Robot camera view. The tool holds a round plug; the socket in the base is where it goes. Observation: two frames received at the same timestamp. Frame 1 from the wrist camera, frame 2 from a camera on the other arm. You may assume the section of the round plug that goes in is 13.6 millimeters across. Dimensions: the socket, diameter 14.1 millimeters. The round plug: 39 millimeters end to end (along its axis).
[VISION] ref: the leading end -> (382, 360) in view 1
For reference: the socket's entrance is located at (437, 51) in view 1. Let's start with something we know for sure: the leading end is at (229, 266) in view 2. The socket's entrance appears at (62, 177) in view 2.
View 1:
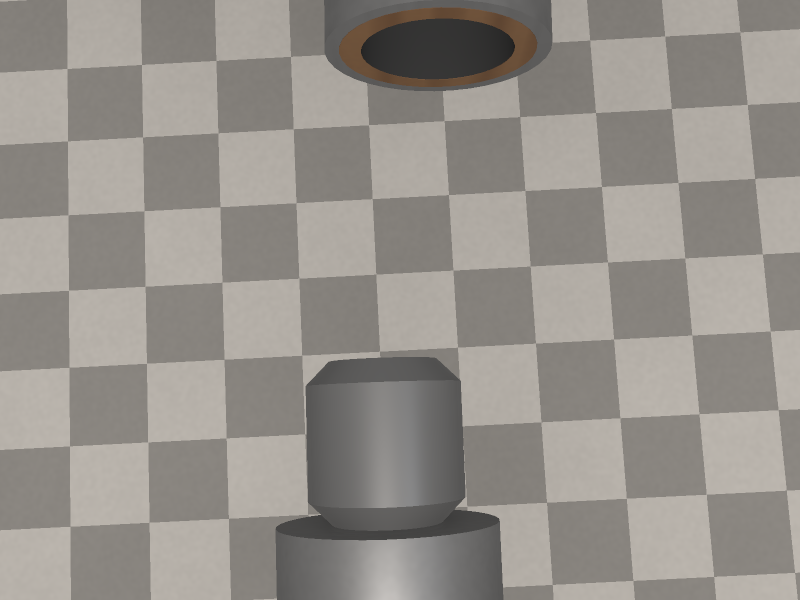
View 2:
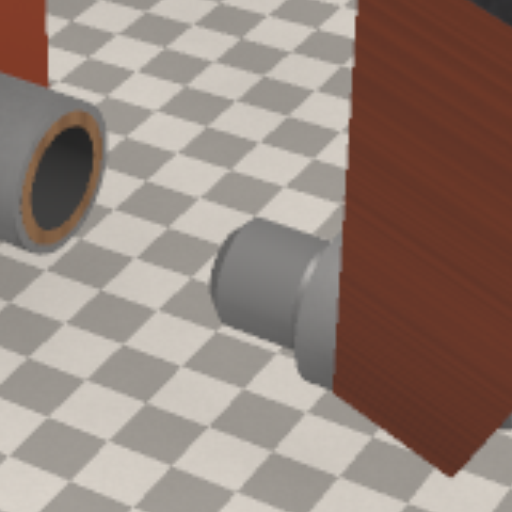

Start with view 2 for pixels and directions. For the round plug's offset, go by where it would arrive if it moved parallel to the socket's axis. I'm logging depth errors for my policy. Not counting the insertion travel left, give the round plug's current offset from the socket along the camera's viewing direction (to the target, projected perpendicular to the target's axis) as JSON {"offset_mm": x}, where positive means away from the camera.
{"offset_mm": -4}
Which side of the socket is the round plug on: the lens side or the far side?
the lens side
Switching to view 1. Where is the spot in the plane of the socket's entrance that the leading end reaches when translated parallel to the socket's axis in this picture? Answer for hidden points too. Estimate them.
(379, 51)
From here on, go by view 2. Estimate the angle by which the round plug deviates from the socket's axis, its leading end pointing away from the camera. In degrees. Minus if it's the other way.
-1
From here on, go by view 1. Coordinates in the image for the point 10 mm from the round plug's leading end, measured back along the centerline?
(386, 475)
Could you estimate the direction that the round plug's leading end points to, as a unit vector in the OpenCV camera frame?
[-0.04, -0.99, 0.11]
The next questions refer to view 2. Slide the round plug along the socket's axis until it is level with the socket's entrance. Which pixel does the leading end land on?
(38, 196)
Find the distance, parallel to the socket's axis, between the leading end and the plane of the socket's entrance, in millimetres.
28 mm
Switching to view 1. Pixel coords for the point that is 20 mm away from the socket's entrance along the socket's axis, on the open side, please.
(441, 266)
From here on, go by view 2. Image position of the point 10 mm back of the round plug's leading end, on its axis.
(303, 292)
